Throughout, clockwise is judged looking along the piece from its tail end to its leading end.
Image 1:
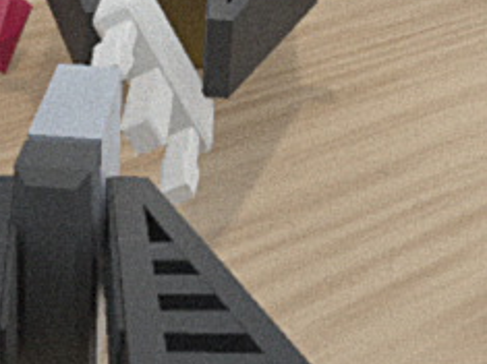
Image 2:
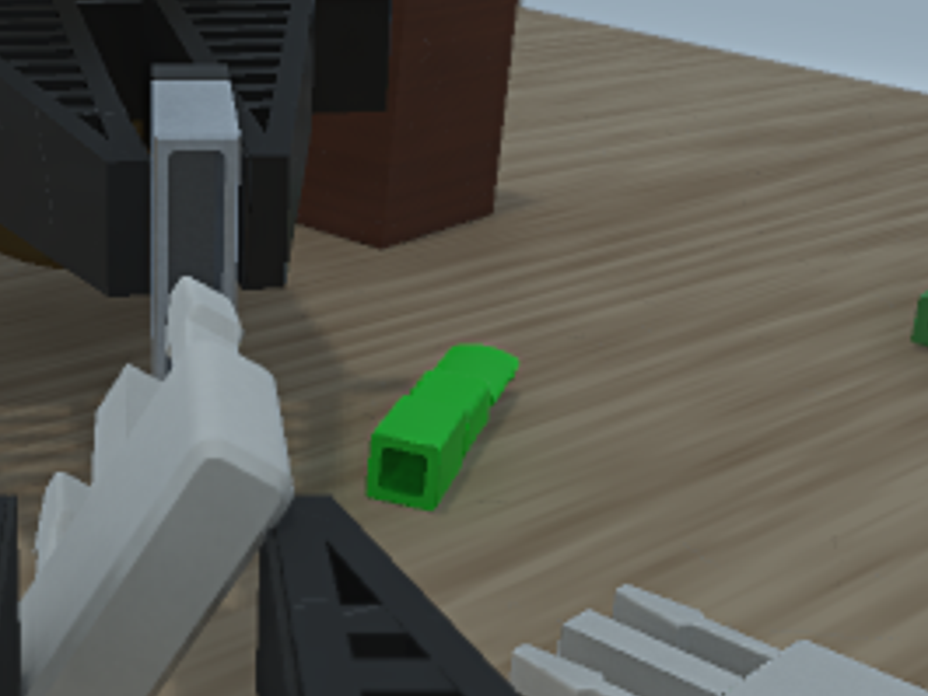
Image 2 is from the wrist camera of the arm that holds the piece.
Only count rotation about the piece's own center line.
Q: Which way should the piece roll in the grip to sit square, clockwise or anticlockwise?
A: Anticlockwise

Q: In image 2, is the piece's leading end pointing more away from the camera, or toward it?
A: Away

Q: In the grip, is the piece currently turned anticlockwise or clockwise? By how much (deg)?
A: 30° clockwise
